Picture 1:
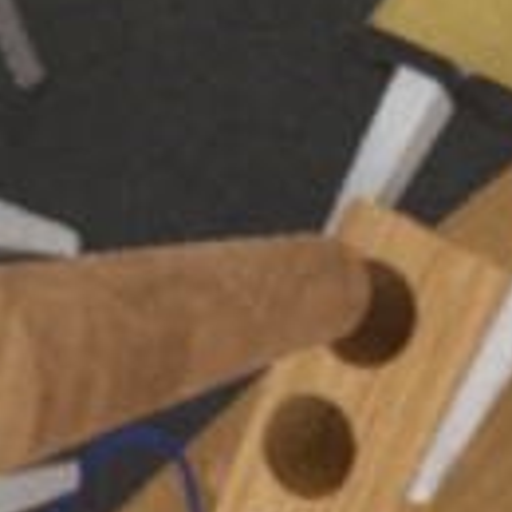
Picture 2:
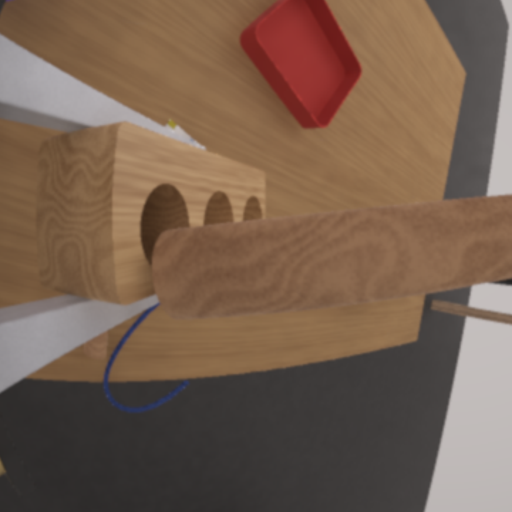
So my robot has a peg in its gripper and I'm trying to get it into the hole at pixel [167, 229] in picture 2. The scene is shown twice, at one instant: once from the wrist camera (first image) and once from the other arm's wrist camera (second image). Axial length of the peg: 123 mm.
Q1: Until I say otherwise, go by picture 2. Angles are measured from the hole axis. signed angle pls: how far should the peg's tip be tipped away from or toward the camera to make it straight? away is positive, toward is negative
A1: +6.2°
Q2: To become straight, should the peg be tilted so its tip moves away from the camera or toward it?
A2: It should be tilted so its tip moves away from the camera.
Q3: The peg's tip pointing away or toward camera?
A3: toward
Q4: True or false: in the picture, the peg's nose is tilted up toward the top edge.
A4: False
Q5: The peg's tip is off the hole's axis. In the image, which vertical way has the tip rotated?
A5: Down
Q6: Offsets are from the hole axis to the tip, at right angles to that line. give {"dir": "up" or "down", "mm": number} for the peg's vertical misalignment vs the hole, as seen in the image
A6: {"dir": "down", "mm": 13}
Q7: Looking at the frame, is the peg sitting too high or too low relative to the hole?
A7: Too low
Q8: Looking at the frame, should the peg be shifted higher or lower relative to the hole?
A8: Higher
